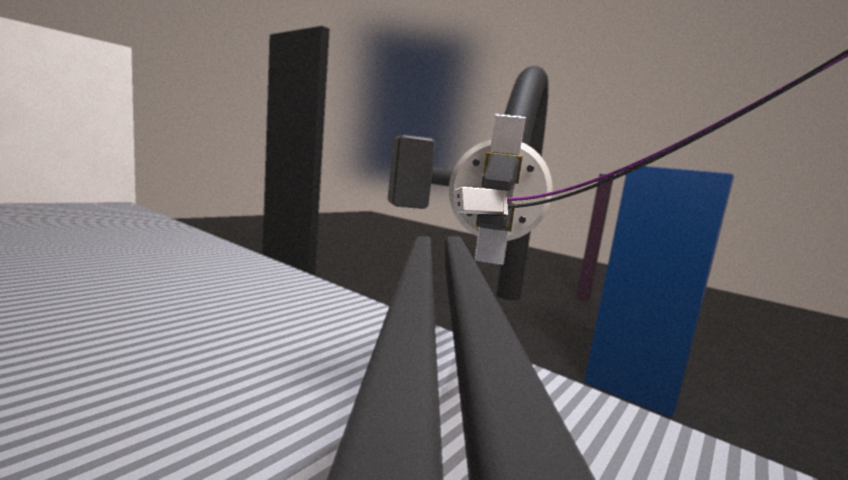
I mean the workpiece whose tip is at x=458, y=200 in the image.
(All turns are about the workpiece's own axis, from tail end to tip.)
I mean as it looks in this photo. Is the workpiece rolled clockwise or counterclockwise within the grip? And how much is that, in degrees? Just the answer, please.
18 degrees counterclockwise
